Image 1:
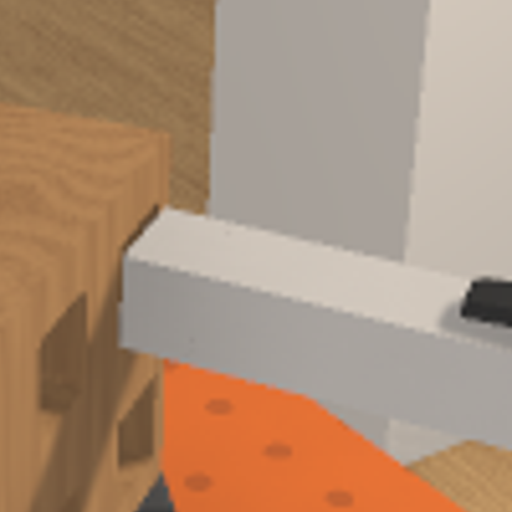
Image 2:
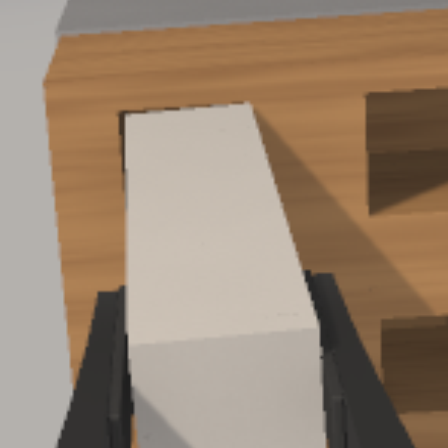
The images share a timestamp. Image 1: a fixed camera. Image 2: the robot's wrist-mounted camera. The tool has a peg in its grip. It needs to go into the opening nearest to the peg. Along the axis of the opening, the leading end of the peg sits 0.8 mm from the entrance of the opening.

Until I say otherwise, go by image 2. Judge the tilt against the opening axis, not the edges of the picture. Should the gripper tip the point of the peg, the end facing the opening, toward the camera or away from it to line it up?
Away from it

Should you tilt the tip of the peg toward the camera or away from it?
away

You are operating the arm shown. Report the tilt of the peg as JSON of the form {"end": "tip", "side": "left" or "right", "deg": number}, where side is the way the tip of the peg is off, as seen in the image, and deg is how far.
{"end": "tip", "side": "left", "deg": 1.6}

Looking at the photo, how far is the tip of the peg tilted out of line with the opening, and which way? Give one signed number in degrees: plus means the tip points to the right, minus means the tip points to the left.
-1.6°

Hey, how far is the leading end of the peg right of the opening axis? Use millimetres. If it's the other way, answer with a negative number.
1.3

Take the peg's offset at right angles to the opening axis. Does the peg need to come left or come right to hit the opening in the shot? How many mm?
Left, 1.3 mm

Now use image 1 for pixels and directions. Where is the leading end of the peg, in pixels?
(142, 276)

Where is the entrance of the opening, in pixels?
(139, 270)

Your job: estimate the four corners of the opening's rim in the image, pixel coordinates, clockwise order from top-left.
(159, 199), (157, 290), (118, 341), (119, 247)

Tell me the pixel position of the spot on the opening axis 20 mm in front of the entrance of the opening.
(241, 290)

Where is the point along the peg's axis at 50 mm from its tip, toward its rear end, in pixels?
(401, 342)

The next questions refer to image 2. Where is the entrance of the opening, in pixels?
(184, 168)

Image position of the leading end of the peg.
(192, 168)

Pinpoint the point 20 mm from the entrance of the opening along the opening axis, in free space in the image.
(186, 205)

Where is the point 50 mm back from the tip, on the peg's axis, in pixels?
(210, 289)

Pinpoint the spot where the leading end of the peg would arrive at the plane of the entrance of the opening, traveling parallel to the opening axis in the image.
(192, 167)

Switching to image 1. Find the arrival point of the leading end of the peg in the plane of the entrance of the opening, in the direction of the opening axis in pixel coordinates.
(139, 275)

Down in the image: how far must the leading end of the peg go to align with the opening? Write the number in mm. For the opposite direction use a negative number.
-1.1

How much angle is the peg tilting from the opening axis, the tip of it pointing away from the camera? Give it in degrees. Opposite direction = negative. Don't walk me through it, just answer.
1.0
